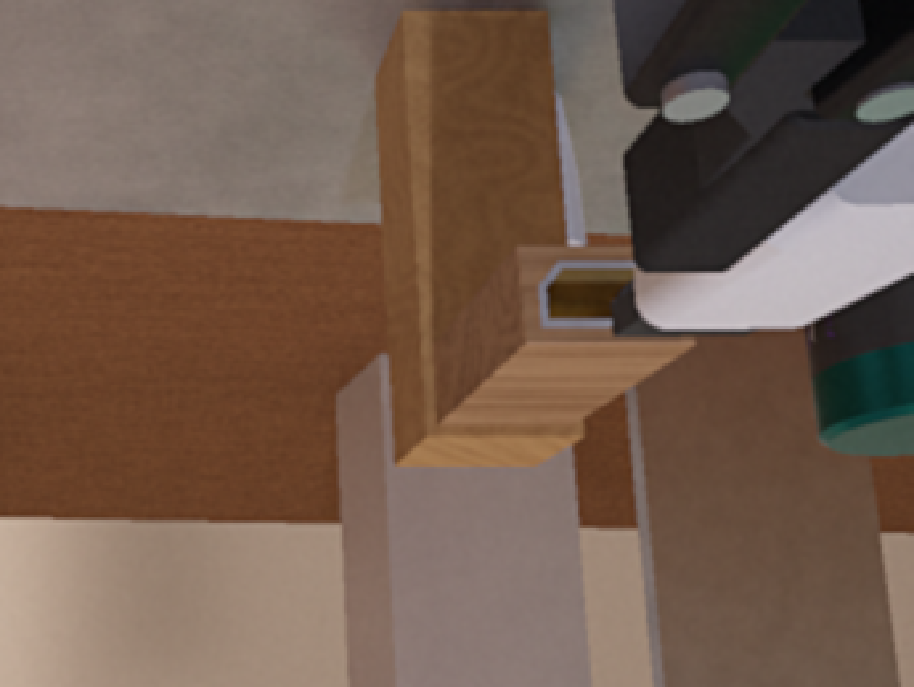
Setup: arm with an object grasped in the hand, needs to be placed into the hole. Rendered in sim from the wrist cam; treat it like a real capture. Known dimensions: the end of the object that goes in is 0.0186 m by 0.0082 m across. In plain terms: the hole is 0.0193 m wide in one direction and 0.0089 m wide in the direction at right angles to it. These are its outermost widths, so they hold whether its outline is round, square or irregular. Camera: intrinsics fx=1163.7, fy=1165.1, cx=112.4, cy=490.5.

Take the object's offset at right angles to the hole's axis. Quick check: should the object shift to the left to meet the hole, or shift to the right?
It should shift to the left.
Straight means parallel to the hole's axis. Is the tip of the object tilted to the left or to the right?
The tip is tilted to the right.
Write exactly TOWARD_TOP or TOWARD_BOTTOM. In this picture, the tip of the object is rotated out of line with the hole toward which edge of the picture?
TOWARD_TOP
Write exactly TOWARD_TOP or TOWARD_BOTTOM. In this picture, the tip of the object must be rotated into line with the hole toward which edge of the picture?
TOWARD_BOTTOM
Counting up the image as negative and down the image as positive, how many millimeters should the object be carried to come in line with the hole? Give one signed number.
-9.4 mm
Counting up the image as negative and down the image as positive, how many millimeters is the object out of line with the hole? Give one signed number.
+9.4 mm
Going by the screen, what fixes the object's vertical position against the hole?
Bring it higher
